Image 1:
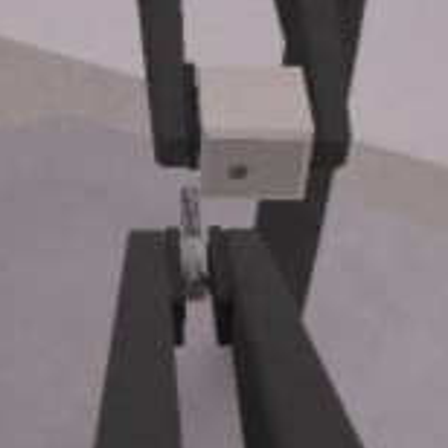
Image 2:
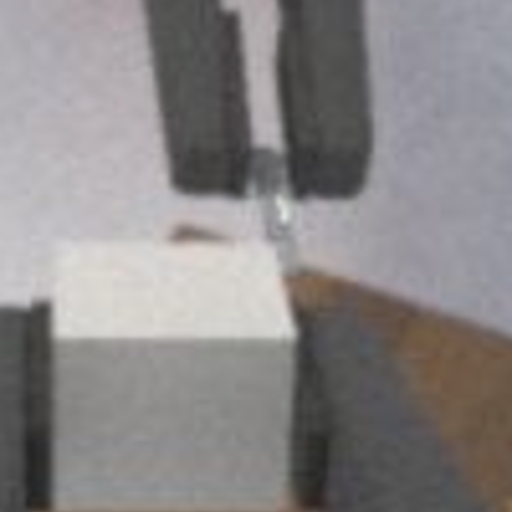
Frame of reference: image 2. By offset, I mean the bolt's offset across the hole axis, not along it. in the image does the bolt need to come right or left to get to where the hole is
left
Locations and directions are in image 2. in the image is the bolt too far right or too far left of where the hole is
too far right
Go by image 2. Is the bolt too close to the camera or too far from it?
Too close
